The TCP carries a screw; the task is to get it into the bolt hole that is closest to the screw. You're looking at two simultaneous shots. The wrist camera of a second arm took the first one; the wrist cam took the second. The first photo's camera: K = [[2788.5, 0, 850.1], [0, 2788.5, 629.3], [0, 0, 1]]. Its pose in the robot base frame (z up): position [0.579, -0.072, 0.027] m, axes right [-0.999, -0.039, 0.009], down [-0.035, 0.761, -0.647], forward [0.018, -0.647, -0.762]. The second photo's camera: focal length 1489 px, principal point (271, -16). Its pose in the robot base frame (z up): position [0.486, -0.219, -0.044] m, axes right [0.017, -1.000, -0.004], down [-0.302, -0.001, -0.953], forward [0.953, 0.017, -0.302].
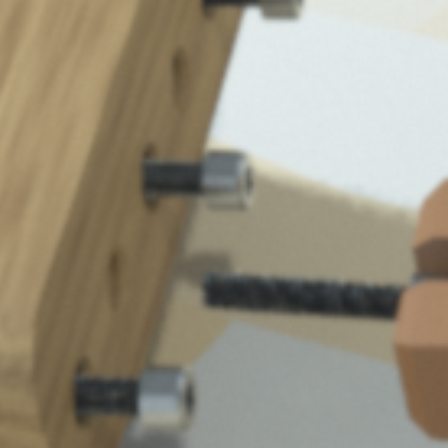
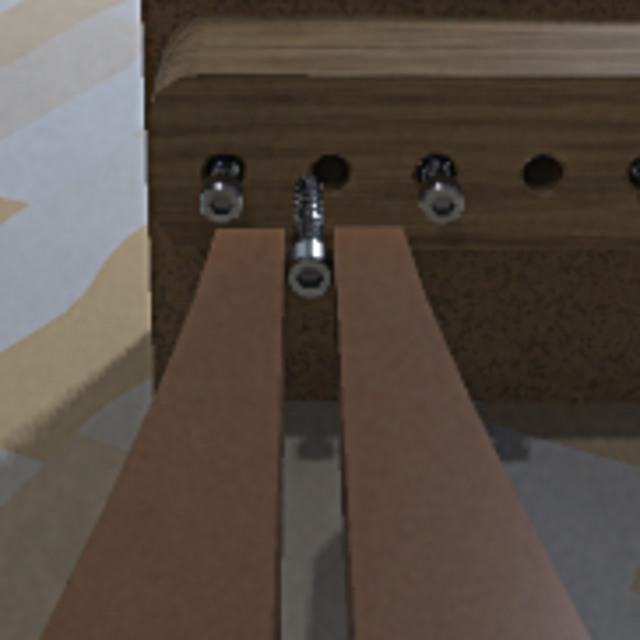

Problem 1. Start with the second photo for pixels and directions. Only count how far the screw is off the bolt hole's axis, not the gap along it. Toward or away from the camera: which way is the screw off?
Toward the camera
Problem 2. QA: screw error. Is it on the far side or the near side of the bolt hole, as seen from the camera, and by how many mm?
Near side, 2.0 mm
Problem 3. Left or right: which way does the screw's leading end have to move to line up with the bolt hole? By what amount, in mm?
2.5 mm right
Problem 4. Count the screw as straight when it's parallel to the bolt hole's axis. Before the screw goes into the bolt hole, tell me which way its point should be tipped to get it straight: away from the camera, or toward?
Away
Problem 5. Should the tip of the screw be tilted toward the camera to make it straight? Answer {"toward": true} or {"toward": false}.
{"toward": false}
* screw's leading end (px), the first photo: (205, 289)
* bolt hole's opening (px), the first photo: (118, 282)
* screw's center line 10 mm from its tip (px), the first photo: (342, 299)
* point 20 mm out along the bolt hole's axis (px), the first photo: (388, 291)
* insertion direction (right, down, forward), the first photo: [-1.00, -0.04, 0.02]
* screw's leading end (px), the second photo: (308, 187)
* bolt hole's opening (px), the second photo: (330, 175)
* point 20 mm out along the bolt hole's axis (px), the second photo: (334, 261)
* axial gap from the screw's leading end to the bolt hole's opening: 7.2 mm
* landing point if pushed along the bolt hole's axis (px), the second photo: (307, 158)
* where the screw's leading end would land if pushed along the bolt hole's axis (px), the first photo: (106, 286)
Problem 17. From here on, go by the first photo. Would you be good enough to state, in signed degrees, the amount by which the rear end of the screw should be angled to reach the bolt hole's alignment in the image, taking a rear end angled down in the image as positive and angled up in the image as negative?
-2°
